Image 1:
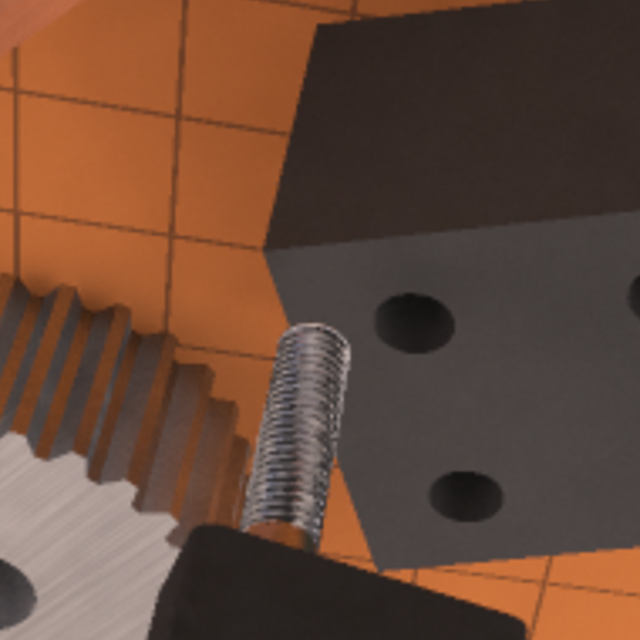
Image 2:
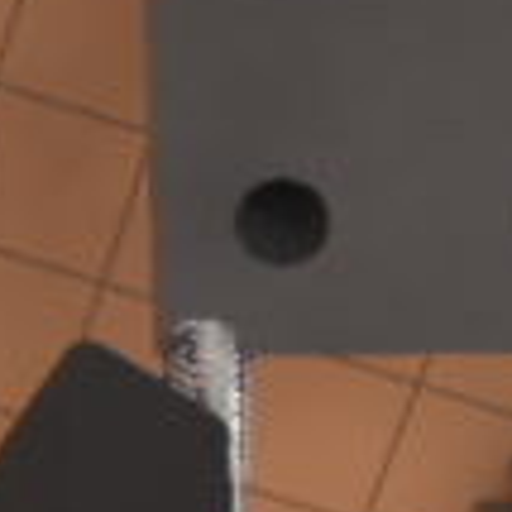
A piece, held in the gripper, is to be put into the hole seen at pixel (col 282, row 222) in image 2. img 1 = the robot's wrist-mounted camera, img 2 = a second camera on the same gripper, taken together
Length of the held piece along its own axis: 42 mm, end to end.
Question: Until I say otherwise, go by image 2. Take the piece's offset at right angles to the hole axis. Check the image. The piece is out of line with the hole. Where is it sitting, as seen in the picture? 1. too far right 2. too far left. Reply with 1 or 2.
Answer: 2

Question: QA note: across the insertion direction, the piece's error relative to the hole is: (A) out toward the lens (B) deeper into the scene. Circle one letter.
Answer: B

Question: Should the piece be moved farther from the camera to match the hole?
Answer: No
